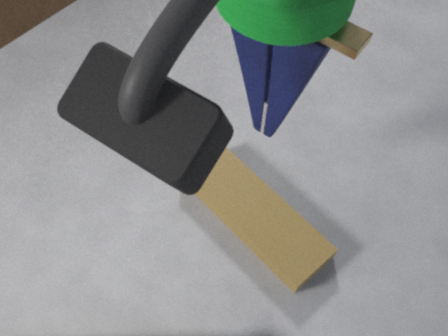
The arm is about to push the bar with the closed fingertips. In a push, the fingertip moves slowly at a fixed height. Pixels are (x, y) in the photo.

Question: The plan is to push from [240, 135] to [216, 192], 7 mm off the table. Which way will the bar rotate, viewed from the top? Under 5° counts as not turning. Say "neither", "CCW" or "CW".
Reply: CCW

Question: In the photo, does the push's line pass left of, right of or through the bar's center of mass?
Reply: Left of it

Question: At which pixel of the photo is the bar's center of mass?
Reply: [255, 213]
